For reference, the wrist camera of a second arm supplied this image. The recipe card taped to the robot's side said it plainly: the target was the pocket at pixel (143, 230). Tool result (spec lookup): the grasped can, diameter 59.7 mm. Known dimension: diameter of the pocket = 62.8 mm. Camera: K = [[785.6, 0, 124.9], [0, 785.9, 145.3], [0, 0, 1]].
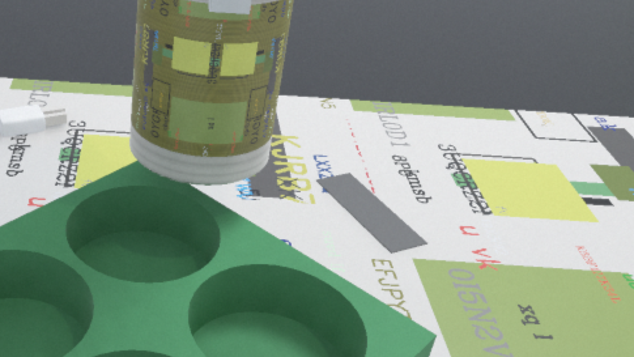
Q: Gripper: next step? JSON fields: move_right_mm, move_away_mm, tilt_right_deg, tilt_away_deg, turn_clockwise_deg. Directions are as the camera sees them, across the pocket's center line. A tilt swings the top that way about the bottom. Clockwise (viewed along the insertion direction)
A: {"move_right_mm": -19.9, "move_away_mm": -35.5, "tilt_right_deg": 0, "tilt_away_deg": -3, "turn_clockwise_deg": 0}
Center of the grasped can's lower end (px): (198, 150)
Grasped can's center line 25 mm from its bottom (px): (204, 98)
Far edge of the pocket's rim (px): (149, 186)
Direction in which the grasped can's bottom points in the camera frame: [-0.05, 0.87, 0.49]
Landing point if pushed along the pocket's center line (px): (194, 185)
